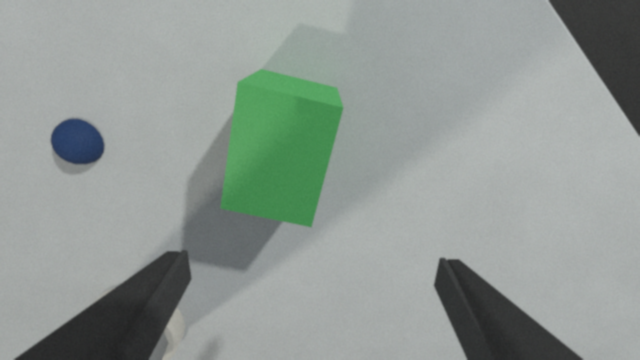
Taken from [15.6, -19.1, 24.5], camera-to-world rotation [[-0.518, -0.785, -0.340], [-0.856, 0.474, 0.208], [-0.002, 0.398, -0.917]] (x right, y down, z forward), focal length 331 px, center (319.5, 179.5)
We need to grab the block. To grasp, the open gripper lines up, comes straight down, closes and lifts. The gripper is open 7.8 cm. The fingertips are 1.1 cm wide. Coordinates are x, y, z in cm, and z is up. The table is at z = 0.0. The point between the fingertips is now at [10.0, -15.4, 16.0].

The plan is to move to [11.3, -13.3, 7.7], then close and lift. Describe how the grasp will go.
The fingers miss it, and close on air.

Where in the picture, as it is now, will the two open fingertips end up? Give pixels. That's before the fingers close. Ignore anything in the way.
[198, 167] and [341, 172]

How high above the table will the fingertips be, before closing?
7.7 cm
